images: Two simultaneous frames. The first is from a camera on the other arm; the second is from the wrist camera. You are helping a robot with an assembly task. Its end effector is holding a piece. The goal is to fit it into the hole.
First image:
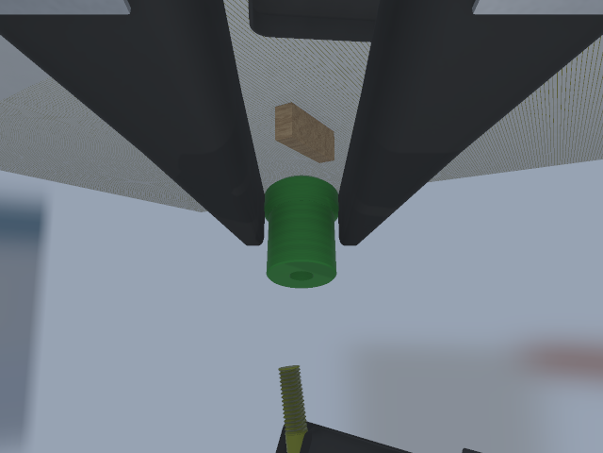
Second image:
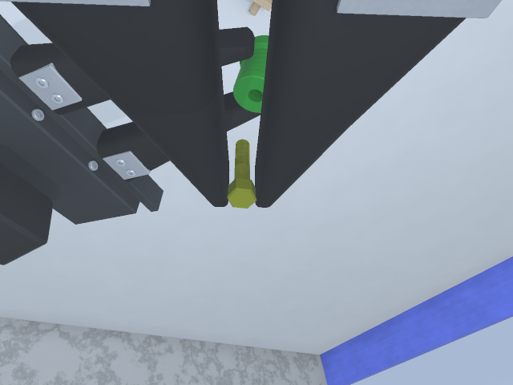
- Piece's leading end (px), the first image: x=288, y=366
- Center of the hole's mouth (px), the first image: x=301, y=275
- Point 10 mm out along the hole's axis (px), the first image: x=301, y=315
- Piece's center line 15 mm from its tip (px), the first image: x=297, y=441
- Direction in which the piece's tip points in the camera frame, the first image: [-0.13, -0.96, 0.23]
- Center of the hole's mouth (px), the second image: x=255, y=95
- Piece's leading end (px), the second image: x=242, y=144
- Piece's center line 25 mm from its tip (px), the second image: x=241, y=195
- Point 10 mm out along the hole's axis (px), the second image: x=250, y=114
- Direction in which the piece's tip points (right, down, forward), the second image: [-0.02, -0.68, 0.73]
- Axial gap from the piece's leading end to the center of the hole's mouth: 22 mm
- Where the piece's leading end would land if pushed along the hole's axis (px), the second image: x=255, y=102
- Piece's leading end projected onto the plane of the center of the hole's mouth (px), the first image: x=290, y=274
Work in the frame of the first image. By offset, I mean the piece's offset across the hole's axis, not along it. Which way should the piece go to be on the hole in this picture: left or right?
right
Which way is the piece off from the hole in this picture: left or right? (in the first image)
left
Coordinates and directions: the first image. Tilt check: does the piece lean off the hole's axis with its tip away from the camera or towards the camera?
Towards
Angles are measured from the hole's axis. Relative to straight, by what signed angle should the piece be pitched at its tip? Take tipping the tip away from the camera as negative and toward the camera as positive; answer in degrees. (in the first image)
-16°
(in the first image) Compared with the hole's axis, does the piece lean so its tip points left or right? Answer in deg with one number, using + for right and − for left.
-8
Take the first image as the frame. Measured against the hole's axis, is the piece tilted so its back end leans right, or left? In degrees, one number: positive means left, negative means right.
-8
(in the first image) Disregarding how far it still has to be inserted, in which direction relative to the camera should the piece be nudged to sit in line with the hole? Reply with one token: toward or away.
away
